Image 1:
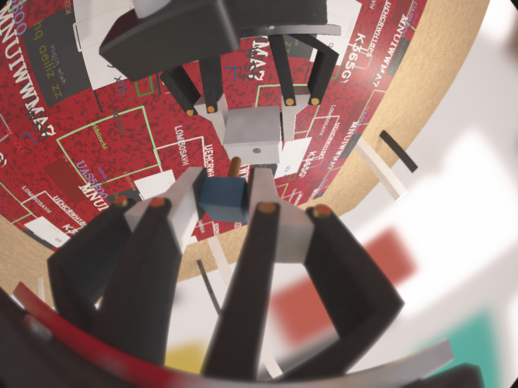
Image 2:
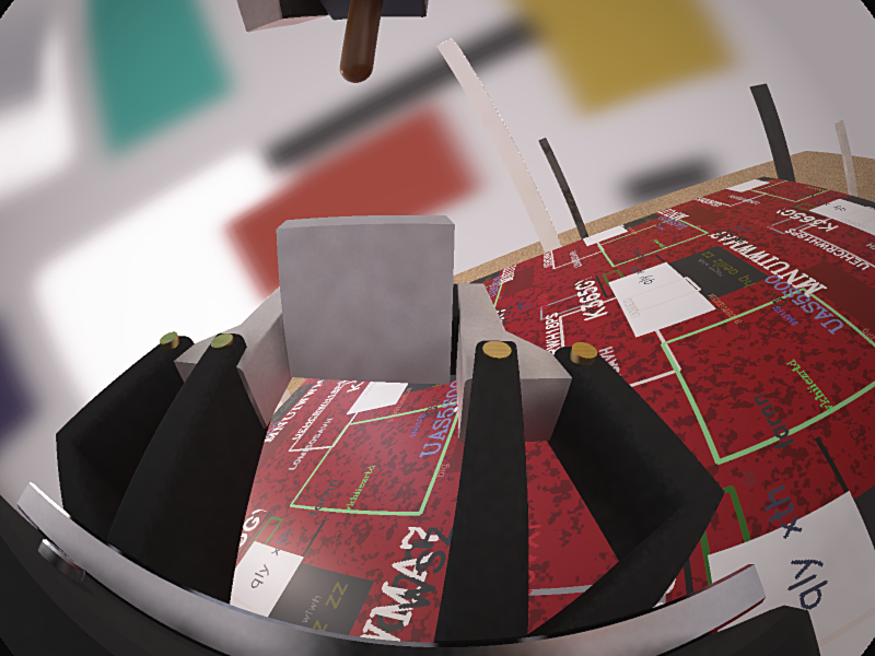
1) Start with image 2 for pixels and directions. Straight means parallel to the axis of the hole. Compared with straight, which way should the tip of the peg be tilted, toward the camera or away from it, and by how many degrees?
Toward the camera, 5°
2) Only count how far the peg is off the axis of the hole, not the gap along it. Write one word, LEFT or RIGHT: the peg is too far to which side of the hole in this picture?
LEFT
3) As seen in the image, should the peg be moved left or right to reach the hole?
Right
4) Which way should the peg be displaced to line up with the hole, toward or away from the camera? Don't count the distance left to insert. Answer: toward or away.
away
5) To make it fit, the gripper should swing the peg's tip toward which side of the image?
Right
